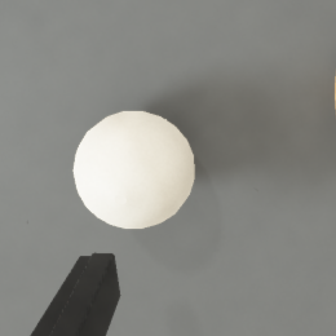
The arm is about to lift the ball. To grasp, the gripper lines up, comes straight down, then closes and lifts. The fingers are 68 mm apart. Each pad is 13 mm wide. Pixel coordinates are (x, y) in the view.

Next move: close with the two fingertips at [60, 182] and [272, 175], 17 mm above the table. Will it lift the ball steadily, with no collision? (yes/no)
yes
